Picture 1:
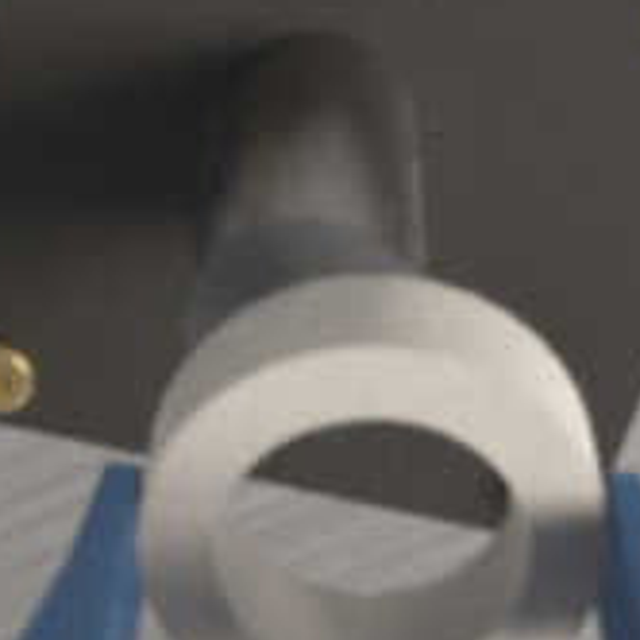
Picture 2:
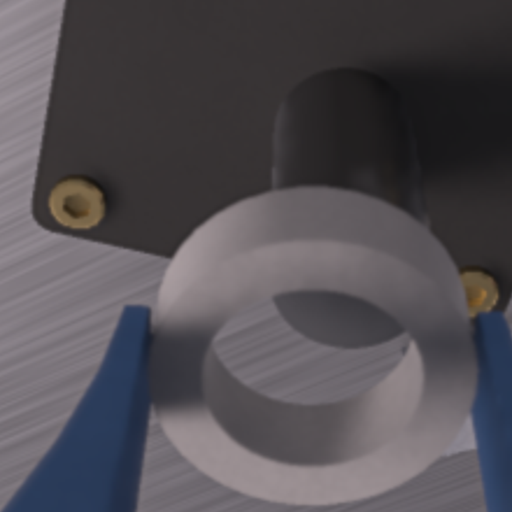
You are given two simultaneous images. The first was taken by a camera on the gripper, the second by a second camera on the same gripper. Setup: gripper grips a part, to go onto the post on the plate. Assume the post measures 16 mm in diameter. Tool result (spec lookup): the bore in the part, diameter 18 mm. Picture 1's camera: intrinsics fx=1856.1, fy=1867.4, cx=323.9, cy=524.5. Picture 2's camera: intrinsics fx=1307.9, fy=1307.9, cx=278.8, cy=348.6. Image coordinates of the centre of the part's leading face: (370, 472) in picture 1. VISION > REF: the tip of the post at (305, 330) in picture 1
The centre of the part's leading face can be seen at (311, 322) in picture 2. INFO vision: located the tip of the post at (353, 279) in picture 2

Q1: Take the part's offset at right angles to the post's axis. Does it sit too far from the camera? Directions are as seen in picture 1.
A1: Yes.
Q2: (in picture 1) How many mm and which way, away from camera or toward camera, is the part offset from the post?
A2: 3.0 mm away from the camera.
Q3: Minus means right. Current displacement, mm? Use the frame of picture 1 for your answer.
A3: -4.2 mm
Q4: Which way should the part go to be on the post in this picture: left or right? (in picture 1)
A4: left
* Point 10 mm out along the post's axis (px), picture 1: (302, 411)
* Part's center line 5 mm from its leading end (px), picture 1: (371, 518)
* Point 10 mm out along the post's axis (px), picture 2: (357, 338)
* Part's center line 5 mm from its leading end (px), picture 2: (311, 356)
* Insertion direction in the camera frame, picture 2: [0.01, -0.57, 0.82]
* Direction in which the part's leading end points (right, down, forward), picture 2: [0.01, -0.58, 0.82]
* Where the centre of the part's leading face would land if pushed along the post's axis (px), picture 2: (310, 251)
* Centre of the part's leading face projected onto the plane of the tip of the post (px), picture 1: (368, 370)
